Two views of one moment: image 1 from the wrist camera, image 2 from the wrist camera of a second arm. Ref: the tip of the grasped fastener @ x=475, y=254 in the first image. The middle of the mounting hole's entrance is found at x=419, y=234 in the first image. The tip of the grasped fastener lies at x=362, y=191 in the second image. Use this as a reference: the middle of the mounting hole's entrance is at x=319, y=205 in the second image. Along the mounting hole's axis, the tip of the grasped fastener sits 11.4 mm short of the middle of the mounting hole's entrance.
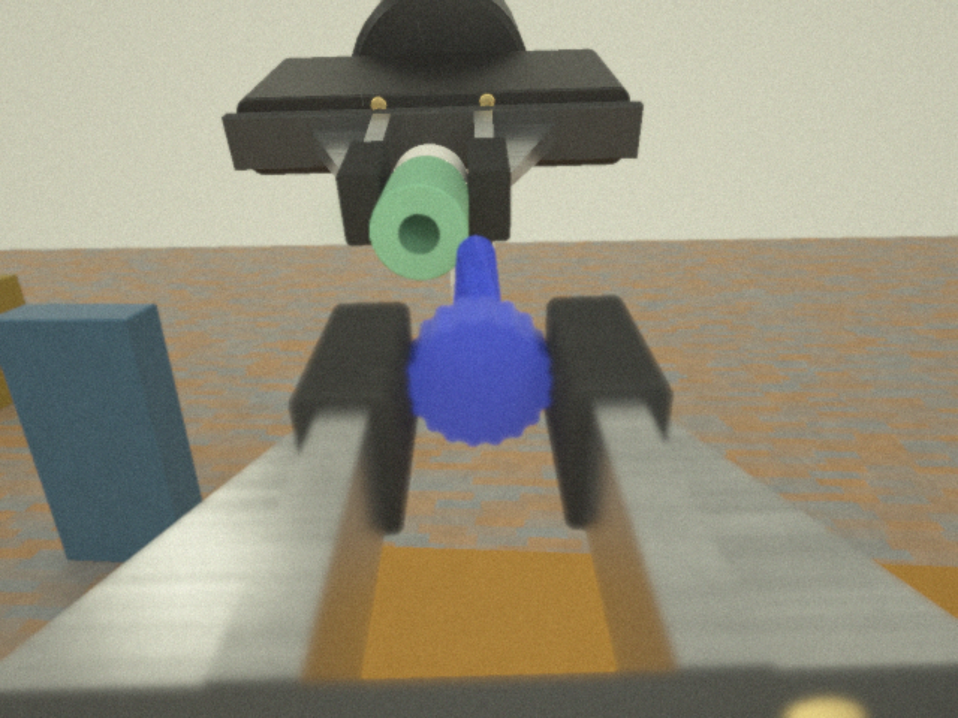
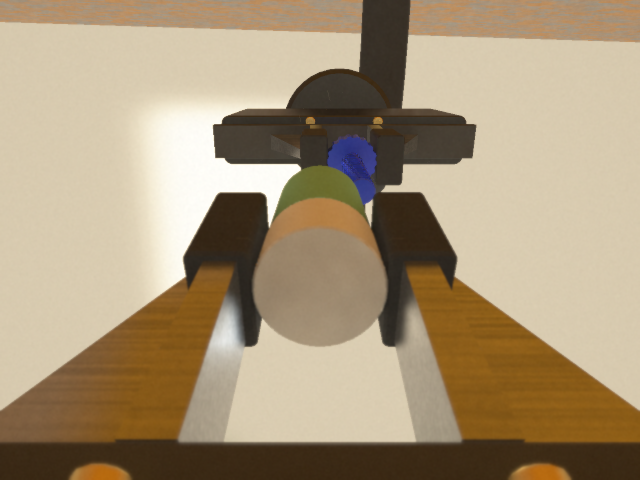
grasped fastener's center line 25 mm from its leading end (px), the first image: x=477, y=305
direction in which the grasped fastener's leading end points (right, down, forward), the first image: [-0.02, -0.48, 0.88]
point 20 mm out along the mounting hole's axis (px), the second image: x=319, y=187
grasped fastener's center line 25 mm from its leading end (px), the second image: x=355, y=172
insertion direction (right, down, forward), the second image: [0.00, 0.35, -0.94]
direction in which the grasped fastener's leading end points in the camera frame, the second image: [0.00, 0.36, -0.93]
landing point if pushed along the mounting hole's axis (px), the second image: x=366, y=202
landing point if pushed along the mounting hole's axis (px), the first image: x=475, y=236

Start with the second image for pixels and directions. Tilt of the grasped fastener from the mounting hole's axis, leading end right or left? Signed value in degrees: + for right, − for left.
0

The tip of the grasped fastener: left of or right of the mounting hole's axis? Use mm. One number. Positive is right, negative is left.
12.0

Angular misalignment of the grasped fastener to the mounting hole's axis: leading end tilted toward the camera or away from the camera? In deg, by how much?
1 degree away

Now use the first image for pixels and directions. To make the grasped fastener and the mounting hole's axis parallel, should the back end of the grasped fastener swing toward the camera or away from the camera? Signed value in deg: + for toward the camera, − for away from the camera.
1
